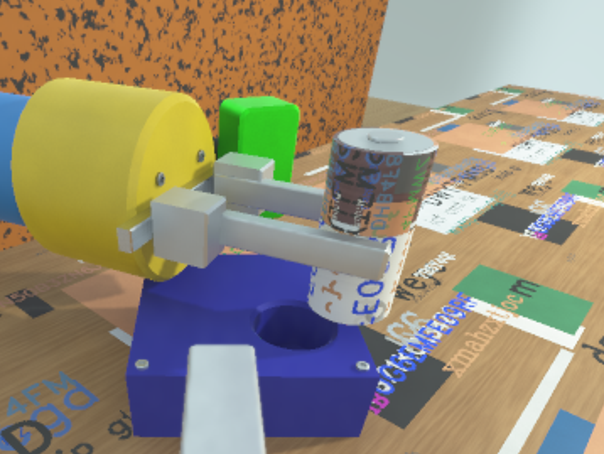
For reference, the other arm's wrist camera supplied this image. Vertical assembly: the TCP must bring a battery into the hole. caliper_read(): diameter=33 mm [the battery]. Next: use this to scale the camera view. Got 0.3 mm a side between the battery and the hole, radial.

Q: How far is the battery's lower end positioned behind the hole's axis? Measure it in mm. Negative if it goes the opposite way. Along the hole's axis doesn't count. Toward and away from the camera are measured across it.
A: +6
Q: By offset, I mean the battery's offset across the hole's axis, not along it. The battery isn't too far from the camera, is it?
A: Yes, it is.
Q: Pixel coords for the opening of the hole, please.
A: (293, 323)
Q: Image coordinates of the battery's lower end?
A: (348, 303)
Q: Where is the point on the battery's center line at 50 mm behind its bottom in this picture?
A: (376, 175)
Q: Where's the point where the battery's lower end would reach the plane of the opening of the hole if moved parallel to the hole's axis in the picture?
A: (342, 323)
